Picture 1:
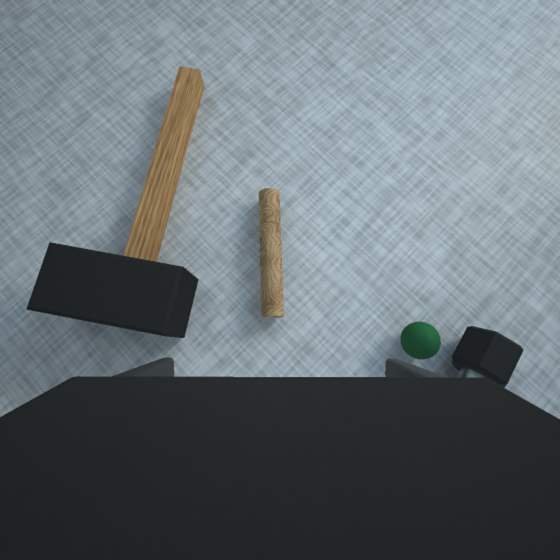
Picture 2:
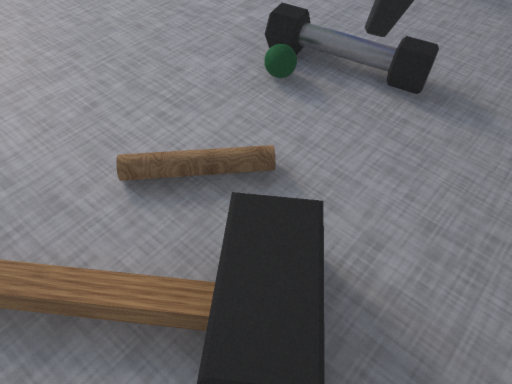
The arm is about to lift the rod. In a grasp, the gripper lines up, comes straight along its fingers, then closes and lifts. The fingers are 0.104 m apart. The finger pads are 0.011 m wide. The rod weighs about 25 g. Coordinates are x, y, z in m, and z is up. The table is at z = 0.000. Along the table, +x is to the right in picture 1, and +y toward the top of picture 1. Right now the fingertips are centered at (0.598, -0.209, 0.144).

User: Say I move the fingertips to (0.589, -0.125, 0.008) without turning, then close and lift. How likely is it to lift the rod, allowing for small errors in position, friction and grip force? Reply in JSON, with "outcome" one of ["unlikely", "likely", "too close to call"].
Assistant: {"outcome": "likely"}

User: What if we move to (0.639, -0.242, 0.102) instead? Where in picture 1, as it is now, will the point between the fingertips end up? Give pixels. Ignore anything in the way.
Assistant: (349, 420)

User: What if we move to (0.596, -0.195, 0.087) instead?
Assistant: (277, 341)
